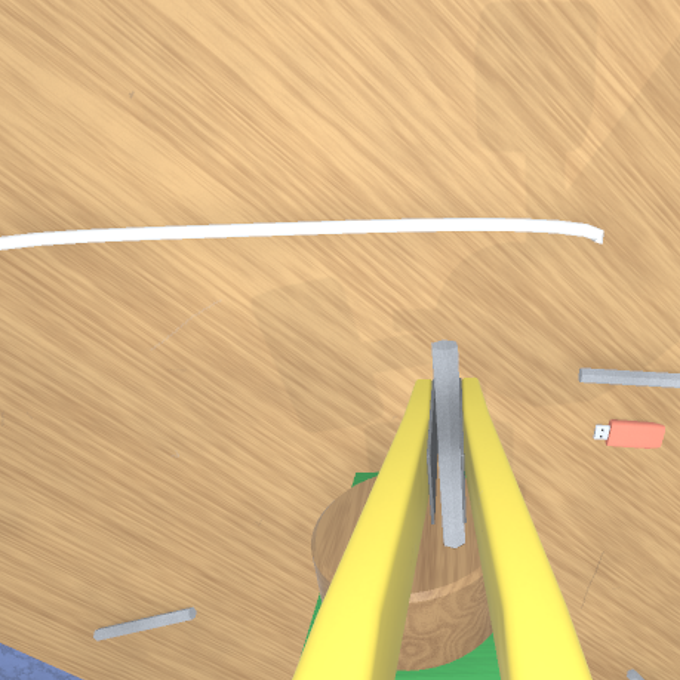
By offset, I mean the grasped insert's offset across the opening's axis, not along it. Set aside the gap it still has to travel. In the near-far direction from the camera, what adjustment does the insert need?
Move it farther from the camera.
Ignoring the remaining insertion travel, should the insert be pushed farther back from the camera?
Yes.
